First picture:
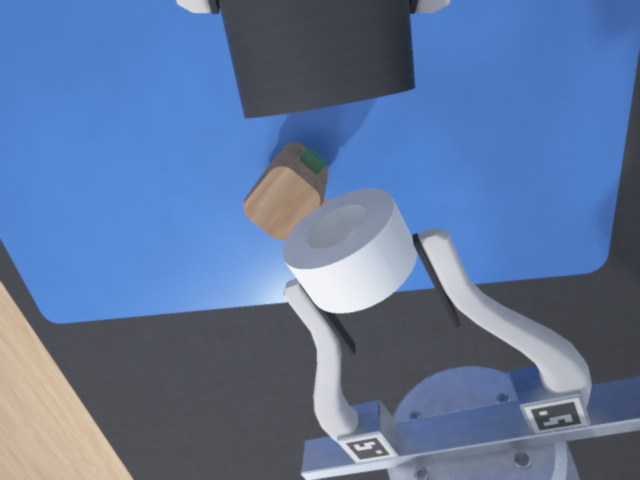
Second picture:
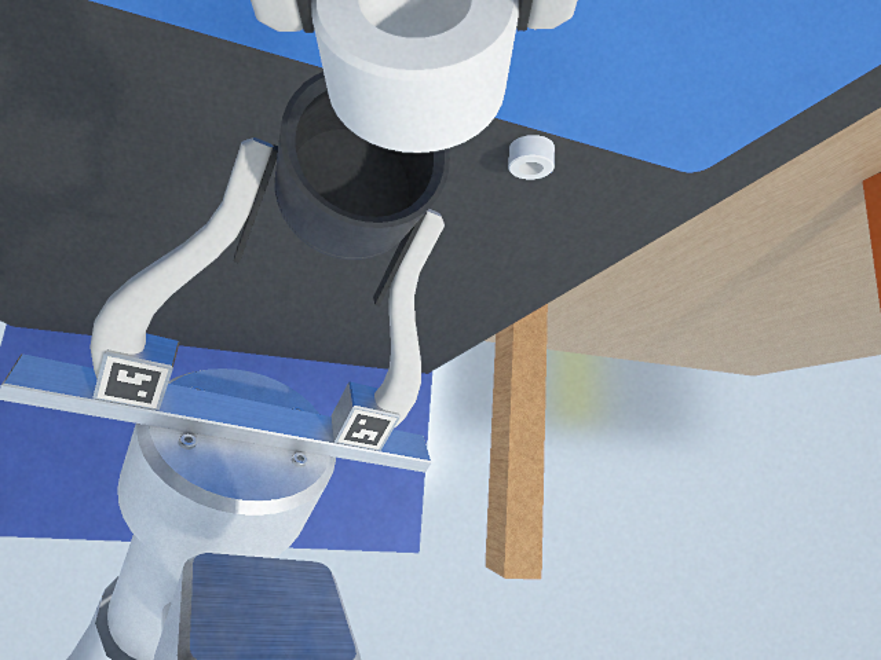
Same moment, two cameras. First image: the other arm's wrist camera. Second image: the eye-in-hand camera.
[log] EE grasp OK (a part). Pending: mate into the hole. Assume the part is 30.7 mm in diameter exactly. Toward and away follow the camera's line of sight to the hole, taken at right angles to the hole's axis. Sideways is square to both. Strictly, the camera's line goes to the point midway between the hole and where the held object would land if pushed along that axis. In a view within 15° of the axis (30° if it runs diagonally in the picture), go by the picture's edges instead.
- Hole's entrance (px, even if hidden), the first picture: (328, 102)
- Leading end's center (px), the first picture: (335, 225)
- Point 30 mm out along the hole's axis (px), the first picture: (346, 226)
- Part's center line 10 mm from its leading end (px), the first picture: (353, 255)
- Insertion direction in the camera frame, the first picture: [-0.17, -0.92, -0.35]
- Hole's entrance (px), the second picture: (369, 145)
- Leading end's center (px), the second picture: (416, 81)
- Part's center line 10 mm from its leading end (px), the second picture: (415, 30)
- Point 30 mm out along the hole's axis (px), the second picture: (405, 63)
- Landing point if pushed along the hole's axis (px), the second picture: (379, 155)
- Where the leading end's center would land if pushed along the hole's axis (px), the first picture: (316, 104)

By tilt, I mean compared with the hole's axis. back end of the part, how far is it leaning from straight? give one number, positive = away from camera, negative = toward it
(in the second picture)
+6°

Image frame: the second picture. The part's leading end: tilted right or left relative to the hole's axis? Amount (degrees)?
21 degrees right

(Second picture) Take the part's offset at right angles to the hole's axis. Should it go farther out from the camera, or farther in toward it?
Farther out from the camera, 1.0 mm.

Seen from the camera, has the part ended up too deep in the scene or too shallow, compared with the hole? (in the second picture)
Too shallow
